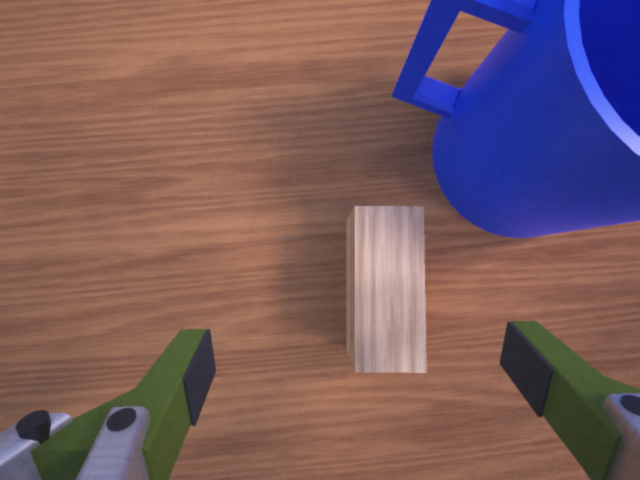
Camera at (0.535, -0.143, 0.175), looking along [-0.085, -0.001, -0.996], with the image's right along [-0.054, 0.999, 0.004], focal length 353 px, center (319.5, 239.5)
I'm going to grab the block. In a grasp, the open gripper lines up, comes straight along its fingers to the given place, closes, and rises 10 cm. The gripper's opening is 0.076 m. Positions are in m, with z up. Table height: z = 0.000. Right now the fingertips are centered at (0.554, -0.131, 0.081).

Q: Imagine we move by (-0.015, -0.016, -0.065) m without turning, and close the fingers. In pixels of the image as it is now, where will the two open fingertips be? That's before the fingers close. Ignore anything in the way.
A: (224, 281) and (392, 277)

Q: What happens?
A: A finger hits the block on the way in.

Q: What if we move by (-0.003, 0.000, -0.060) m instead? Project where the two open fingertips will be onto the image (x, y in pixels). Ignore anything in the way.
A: (255, 311) and (431, 307)

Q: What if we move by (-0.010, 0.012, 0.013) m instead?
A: (252, 320) and (583, 312)
